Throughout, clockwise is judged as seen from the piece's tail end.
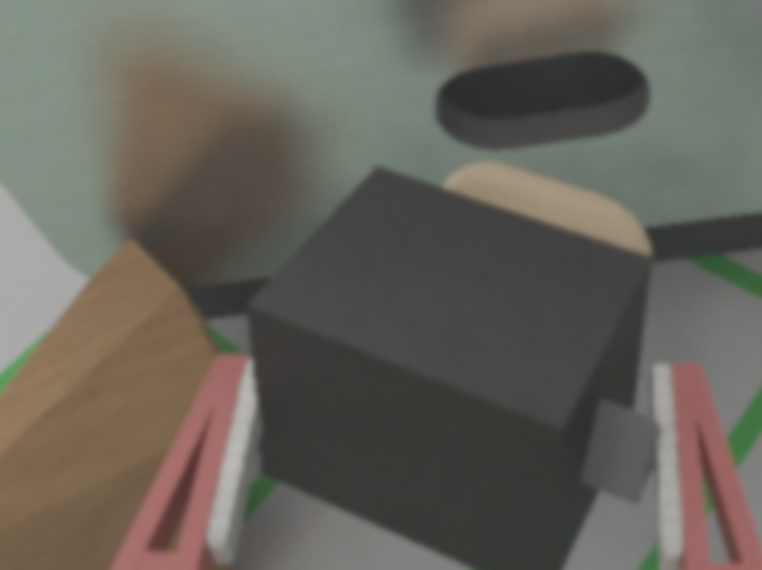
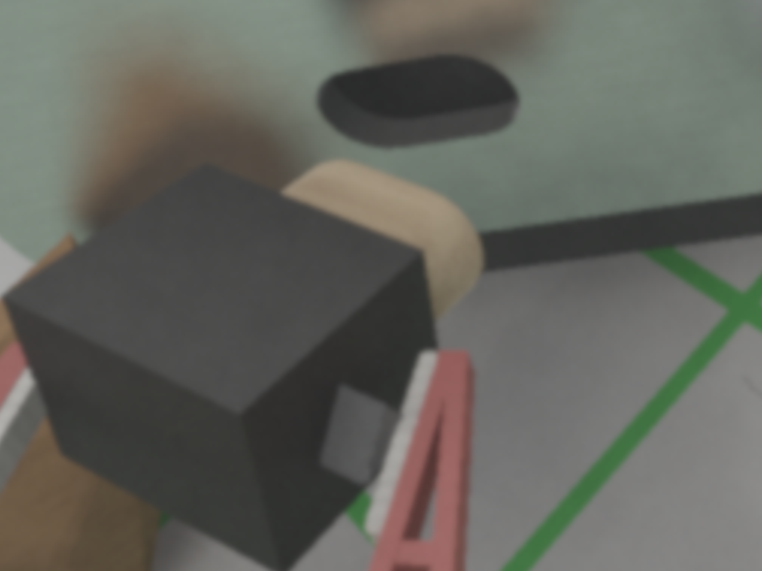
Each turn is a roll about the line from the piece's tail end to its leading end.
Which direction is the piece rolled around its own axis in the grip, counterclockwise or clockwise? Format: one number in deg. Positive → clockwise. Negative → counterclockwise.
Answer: 3

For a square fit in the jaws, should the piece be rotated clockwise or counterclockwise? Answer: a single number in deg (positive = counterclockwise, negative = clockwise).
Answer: 3
